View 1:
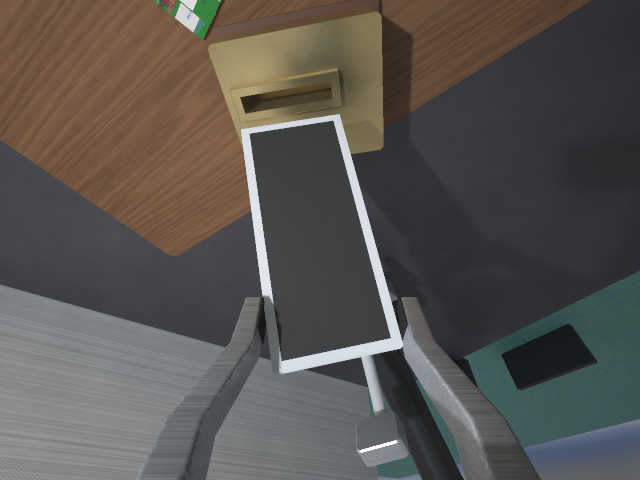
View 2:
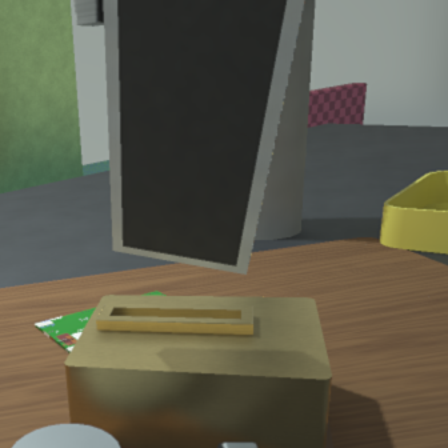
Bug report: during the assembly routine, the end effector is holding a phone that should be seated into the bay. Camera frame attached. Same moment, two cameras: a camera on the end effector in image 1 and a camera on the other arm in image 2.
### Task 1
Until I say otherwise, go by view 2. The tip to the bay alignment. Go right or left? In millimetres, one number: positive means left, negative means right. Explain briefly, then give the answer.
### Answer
Tip at [179, 256], bay at [174, 312]
Gap along the axis ≈ 29.6 mm
Pushed straight in, it lands at [180, 319]
Its miss has a component of 6.2 px right
Scale that way ≈ 2.23 px/mm
Offset = 6.2 / 2.23 = 2.8 mm
Final answer: 2.8

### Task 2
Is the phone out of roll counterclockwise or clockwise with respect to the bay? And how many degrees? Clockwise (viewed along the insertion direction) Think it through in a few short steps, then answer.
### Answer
Across its tip, its midline runs from [118, 245] to [245, 268]
Matched to the bay, that would run from [116, 250] to [245, 262]
So it's rolled about 6° clockwise
Final answer: Clockwise, 6 deg

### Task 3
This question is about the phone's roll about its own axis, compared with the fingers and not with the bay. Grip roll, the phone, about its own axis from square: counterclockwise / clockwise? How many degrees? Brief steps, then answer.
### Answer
Across its tip, its midline runs from [118, 245] to [245, 268]
Square in the fingers, that would run from [118, 246] to [245, 268]
So it's rolled about 0°
Final answer: 0 deg

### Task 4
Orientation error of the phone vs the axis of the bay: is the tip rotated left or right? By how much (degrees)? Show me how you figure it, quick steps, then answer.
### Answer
Tip at [179, 256]
50 mm back along its center line: [187, 164]
If it were straight, that would be at [177, 138]
The difference has a component of 8.3 px right
At about 2.65 px/mm, that's 8.3 / 2.65 = 3.1 mm
Its rear end leans asin(3.1 / 50) = 4° that way, so its tip points left
Final answer: Left, 4 deg

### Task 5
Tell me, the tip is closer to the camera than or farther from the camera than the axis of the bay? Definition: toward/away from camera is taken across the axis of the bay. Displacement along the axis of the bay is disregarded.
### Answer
Closer

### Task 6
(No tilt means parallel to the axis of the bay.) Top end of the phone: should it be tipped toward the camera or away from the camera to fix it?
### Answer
away

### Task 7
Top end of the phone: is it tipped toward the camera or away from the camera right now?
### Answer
toward
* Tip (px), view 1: [291, 125]
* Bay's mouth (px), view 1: [286, 98]
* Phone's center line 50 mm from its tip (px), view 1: [306, 199]
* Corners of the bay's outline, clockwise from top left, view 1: [239, 97], [330, 81], [332, 98], [245, 113]
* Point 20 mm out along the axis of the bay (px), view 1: [283, 108]
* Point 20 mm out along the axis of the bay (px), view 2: [173, 272]
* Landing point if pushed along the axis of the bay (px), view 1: [294, 108]

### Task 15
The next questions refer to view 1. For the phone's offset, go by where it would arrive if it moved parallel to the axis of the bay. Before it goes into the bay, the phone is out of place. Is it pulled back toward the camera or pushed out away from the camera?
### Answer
Pushed out

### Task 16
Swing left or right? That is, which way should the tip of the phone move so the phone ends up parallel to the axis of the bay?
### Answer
Right

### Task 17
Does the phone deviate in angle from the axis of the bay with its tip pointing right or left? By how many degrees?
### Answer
Left, 18 deg
